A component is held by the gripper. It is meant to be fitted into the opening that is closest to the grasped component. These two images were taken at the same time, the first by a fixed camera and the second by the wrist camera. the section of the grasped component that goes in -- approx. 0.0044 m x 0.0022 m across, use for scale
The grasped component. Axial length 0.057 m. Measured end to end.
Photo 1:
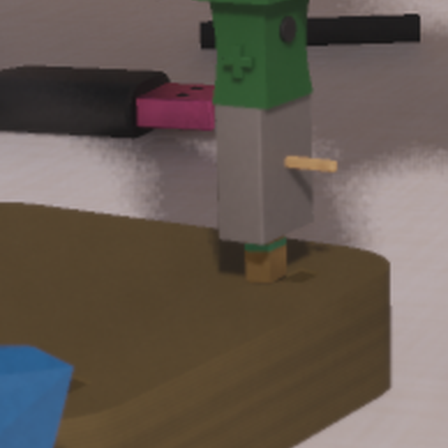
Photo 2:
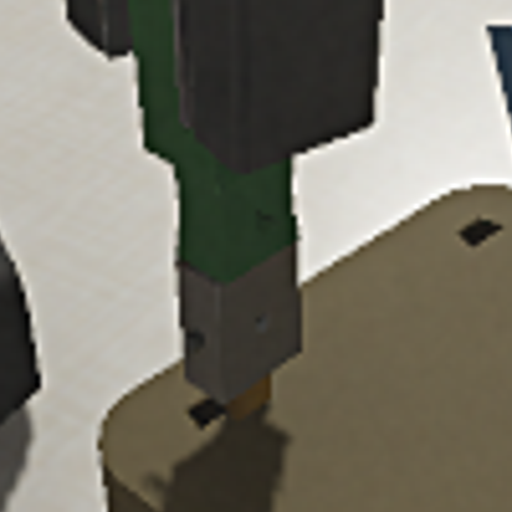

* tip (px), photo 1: (268, 277)
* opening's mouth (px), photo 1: (299, 276)
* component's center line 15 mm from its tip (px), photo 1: (263, 122)
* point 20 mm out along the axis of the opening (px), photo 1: (294, 68)
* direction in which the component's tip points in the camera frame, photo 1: [0.03, 0.97, 0.23]
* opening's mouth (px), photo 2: (210, 407)
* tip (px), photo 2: (245, 404)
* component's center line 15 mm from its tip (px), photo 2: (239, 268)
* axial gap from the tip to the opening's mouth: 0.1 mm
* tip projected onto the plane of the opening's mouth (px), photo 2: (245, 406)
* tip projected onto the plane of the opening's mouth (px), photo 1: (268, 279)
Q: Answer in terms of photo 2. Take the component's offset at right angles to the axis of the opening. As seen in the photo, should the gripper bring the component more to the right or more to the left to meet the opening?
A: It should bring it more to the left.
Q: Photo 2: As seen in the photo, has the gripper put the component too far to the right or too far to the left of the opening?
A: It has put it too far to the right.
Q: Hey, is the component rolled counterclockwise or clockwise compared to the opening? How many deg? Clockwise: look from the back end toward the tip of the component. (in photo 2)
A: Hard to tell from this view: probably between 18° clockwise and 12° counterclockwise. A closer look or another angle would help.
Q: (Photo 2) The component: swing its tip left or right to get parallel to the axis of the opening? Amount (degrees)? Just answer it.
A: 0°
